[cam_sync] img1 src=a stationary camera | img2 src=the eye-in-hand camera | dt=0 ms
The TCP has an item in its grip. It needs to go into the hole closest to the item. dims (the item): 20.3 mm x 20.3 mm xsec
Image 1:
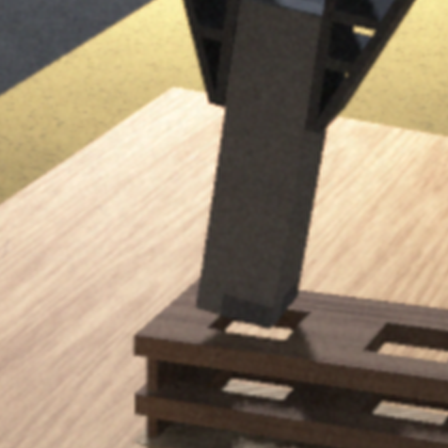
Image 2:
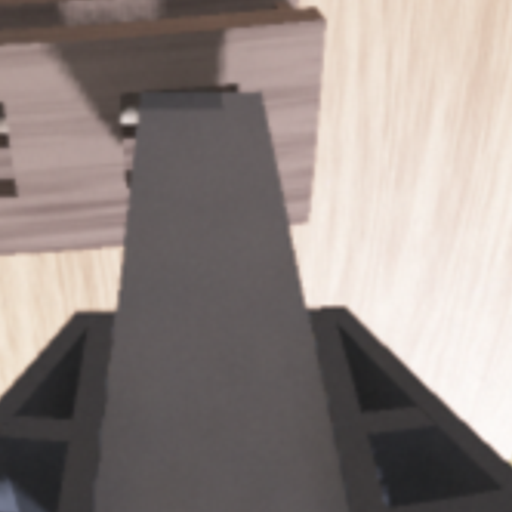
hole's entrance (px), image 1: (259, 320)
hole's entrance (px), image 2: (181, 137)
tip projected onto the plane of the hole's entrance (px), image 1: (246, 320)
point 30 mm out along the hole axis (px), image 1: (262, 208)
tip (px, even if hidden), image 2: (201, 143)
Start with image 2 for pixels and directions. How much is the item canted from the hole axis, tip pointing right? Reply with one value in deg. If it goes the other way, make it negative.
+8
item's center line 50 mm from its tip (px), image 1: (276, 123)
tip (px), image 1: (246, 303)
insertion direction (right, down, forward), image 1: [0.03, 0.90, 0.44]
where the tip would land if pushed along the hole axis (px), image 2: (196, 128)
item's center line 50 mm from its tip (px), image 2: (210, 345)
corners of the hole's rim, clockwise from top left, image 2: (119, 93), (239, 82), (237, 177), (126, 188)
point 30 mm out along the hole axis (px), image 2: (213, 249)
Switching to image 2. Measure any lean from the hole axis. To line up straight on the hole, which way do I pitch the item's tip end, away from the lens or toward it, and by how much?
Toward the lens, 7°
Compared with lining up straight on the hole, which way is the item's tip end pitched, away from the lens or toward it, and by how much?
Away from the lens, 7°
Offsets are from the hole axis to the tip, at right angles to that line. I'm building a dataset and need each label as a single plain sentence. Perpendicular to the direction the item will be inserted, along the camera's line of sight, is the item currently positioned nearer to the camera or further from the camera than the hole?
It is positioned nearer to the camera.
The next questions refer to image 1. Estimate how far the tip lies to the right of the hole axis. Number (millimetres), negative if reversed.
-3.2
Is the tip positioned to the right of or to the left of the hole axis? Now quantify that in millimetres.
left, 3.2 mm
